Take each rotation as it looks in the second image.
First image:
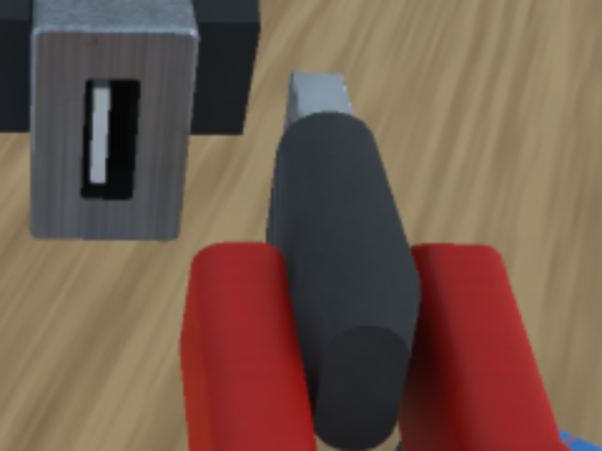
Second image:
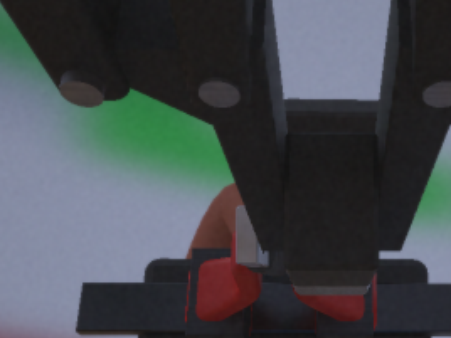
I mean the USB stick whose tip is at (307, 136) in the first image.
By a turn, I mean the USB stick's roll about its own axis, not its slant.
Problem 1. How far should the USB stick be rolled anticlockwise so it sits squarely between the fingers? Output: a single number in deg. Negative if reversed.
-0.4

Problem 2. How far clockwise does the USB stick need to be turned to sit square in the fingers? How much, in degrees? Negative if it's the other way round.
0.4
